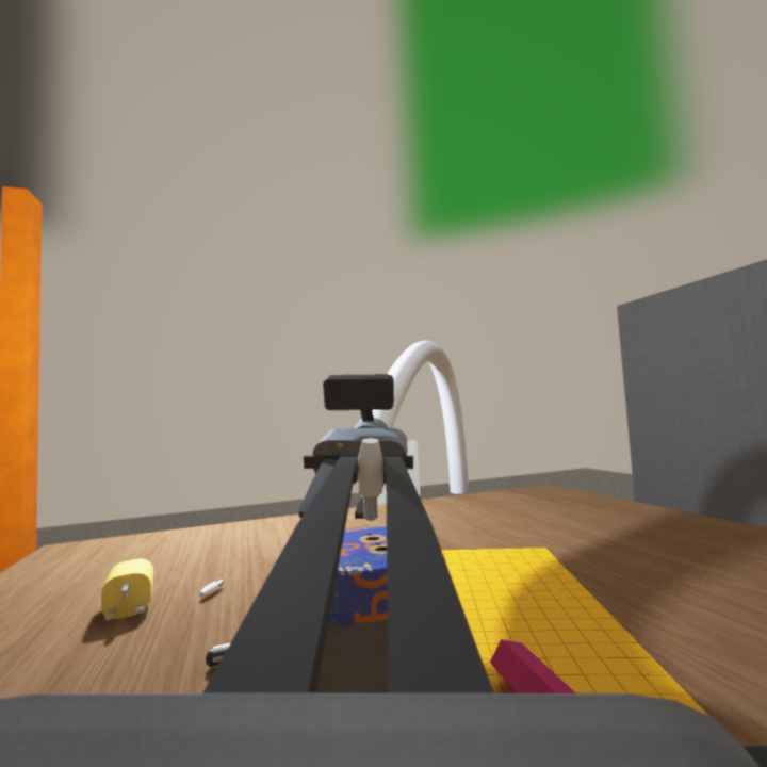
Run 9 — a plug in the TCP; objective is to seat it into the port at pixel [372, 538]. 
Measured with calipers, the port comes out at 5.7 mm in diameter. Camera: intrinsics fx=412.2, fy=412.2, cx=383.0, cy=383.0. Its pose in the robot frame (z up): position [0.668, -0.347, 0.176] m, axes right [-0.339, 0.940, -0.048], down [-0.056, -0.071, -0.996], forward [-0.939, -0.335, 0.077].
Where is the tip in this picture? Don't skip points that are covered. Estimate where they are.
(370,518)
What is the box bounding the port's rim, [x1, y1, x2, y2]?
[365, 536, 379, 540]
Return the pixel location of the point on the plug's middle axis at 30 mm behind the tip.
(370,443)
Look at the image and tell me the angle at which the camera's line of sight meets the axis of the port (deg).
74 deg
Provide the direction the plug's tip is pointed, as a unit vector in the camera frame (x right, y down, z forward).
[0.00, 0.99, 0.15]
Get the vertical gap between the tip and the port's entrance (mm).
10 mm
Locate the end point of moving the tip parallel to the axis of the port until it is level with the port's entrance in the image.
(371,544)
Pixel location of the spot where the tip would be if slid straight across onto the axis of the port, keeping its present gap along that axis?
(371,514)
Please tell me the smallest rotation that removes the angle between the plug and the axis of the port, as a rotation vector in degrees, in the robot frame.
[7, -12, 0]
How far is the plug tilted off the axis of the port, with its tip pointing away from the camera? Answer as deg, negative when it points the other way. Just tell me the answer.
13
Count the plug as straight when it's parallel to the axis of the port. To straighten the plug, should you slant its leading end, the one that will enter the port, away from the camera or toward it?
toward
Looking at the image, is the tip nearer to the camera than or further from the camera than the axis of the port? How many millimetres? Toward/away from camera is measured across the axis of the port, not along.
Nearer, 7 mm
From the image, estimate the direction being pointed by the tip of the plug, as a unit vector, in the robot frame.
[-0.20, -0.12, -0.97]
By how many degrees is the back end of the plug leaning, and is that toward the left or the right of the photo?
2°, toward the right.
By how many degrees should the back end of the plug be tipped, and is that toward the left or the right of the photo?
2°, toward the left.
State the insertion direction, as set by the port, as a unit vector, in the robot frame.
[0.00, 0.00, -1.00]
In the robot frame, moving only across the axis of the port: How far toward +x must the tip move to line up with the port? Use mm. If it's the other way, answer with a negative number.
-7
